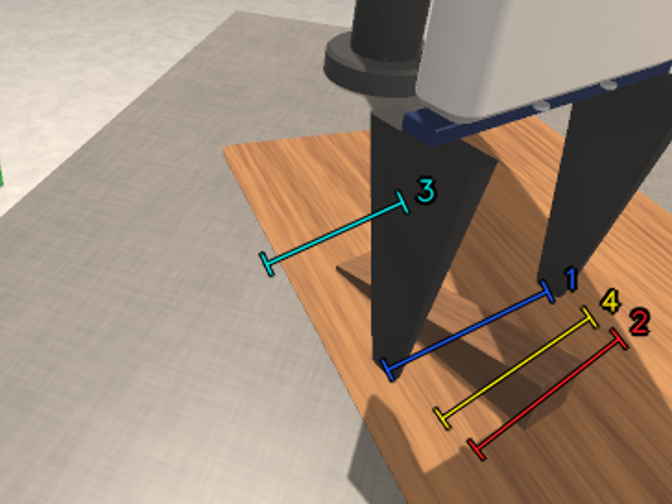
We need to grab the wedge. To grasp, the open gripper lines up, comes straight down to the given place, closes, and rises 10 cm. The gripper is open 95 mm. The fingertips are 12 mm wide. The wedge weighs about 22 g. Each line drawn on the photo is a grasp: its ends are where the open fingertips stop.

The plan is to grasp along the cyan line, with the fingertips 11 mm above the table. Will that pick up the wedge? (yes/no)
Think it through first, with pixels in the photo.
Open fingertips: [266, 264] and [402, 202]
Way in: clear.
Between the pads: nothing. They close 46 mm to the side of it.
Answer: no
